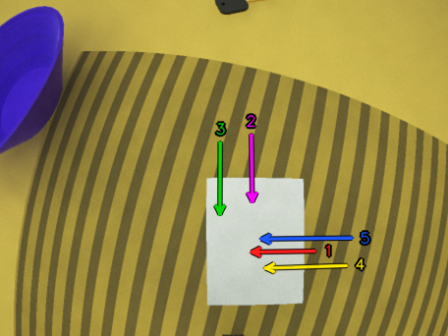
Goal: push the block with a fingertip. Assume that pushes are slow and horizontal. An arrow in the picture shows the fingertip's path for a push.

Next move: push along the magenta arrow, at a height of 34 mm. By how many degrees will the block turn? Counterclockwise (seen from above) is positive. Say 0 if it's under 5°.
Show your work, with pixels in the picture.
The push goes from (251, 134) to (252, 201).
In the picture, it goes mostly down.
The center of mass is at (251, 239).
The push's line passes through the center of mass.
Pushing down, through the center of mass, slides it with almost no turn.
Answer: 0
